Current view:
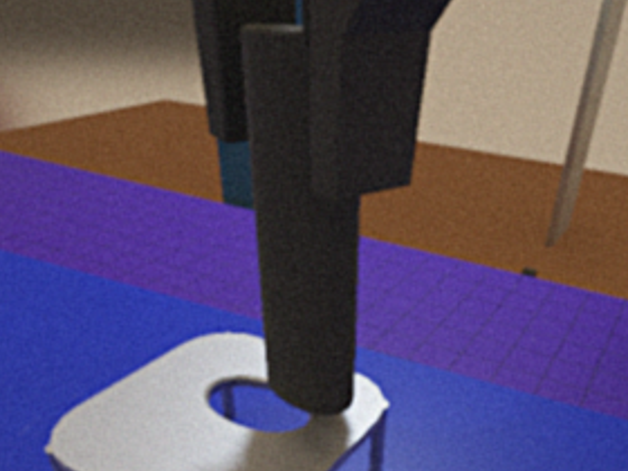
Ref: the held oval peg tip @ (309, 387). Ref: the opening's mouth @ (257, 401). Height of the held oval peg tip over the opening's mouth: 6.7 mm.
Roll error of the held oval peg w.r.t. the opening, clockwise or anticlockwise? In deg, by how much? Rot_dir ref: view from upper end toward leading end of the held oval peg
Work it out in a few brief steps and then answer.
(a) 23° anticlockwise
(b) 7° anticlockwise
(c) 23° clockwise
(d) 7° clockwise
Across its leading end, its midline runs from (280, 397) to (337, 377)
Matched to the opening, that would run from (289, 403) to (328, 372)
So it's rolled about 23° clockwise
So: c
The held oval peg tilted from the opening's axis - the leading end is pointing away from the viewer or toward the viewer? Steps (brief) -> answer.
If it were straight, the held oval peg would be seen about 55° from end-on
It's seen about 57° from end-on
Its upper end leans 57 - 55 = 2° away from the viewer, so its leading end points toward the viewer
So: Toward
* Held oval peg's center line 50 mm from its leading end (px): (305, 221)
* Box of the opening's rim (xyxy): [206, 376, 309, 429]
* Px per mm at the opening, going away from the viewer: 1.9
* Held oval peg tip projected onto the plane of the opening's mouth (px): (309, 405)
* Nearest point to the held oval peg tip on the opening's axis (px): (256, 383)
